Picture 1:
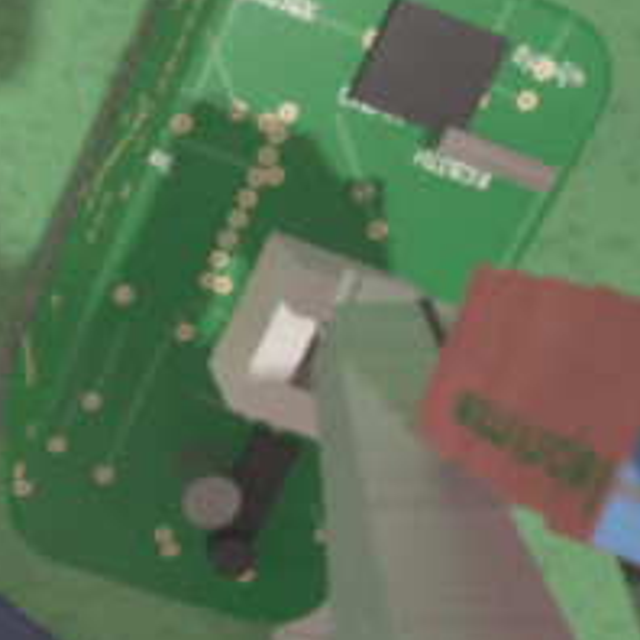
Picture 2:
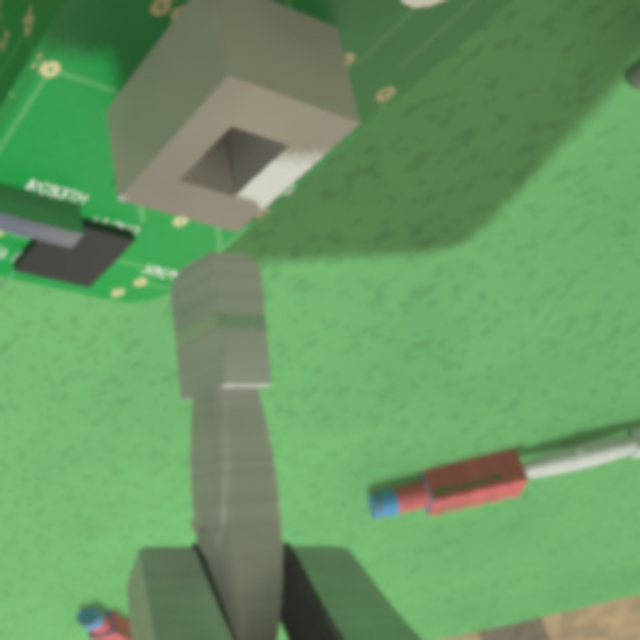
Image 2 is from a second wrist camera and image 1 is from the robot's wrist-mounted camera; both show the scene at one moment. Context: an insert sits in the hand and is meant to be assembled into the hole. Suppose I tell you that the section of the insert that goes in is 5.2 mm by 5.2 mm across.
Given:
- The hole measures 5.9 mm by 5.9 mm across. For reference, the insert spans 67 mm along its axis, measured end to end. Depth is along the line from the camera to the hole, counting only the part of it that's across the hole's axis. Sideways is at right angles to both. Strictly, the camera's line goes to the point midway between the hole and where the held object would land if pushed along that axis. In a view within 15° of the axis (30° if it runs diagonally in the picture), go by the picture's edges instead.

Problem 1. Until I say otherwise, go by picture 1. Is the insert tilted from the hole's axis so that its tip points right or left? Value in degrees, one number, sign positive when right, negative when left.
3
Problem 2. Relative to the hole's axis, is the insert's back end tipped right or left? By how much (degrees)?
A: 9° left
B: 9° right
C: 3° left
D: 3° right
C
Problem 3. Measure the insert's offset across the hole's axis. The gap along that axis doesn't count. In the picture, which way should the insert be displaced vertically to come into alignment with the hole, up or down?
Down
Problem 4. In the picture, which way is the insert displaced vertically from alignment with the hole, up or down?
Up
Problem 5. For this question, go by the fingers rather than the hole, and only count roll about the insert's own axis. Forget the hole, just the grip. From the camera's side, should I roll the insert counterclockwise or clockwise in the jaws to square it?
counterclockwise
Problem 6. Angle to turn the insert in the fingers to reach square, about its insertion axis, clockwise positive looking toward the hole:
-20°
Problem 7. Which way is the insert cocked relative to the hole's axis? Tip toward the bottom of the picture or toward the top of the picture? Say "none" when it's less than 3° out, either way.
down
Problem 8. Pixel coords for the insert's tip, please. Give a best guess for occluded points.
(360, 312)
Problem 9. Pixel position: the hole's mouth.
(336, 365)
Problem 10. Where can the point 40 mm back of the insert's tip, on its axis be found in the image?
(589, 404)
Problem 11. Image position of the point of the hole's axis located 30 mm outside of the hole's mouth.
(474, 564)
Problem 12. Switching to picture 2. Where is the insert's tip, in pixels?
(213, 262)
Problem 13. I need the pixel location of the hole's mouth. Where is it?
(232, 163)
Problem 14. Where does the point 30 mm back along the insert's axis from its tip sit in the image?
(245, 606)
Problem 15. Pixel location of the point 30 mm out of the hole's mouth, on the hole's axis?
(297, 512)
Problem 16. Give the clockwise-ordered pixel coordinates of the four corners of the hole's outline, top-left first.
(230, 126), (289, 145), (234, 197), (178, 180)
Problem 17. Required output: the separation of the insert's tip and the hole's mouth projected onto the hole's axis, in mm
4.7 mm
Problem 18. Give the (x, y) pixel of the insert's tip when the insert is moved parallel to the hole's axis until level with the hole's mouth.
(205, 216)
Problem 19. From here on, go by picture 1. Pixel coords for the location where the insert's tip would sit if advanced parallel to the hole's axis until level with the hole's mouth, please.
(343, 291)
